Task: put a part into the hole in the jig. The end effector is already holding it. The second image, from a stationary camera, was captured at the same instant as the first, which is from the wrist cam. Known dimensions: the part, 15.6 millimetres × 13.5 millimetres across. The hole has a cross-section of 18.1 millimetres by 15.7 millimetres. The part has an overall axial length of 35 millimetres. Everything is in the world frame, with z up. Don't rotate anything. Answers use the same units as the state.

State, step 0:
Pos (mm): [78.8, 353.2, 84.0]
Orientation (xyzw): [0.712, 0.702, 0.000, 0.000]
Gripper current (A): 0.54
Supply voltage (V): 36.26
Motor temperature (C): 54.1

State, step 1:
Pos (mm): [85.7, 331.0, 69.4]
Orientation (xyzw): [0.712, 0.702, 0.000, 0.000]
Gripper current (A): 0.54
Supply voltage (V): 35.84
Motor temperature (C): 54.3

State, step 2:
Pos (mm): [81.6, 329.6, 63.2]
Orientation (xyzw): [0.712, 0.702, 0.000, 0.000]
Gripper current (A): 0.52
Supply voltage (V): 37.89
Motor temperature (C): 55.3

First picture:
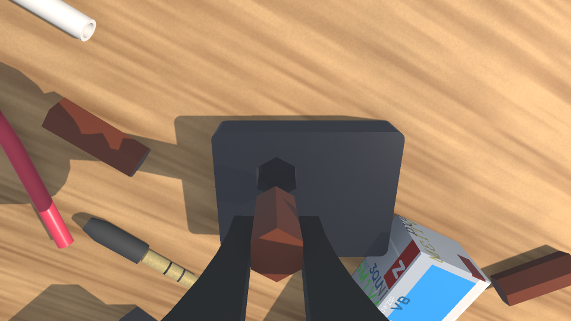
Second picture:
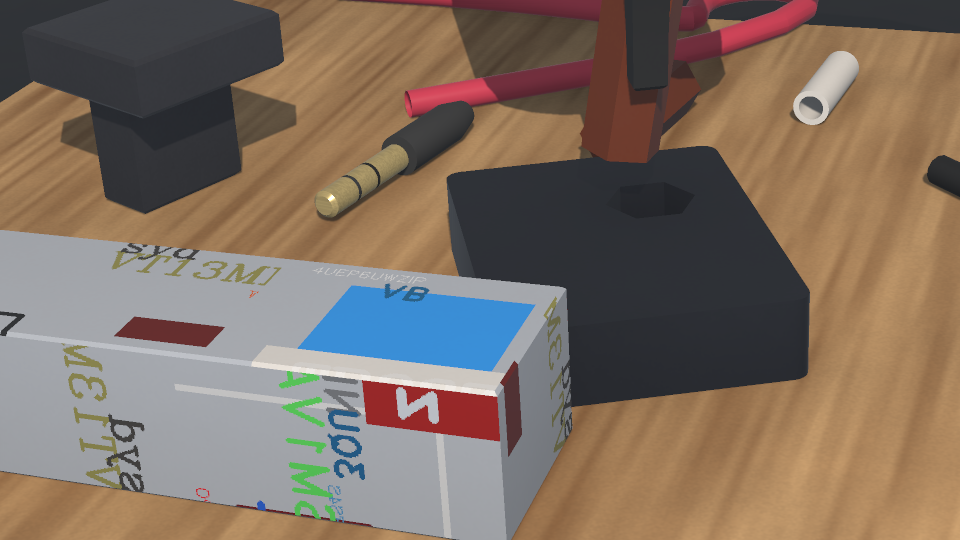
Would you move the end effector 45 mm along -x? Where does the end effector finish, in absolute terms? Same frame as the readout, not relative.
[36.6, 329.6, 63.2]
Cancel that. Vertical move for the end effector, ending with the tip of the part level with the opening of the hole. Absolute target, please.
[81.6, 329.6, 51.6]
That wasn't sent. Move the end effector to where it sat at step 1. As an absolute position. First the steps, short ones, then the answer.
Now at [81.6, 329.6, 63.2]
Move by [4.1, 1.4, 6.2]
x: 81.6 + 4.1 = 85.7
y: 329.6 + 1.4 = 331.0
z: 63.2 + 6.2 = 69.4
=> [85.7, 331.0, 69.4]
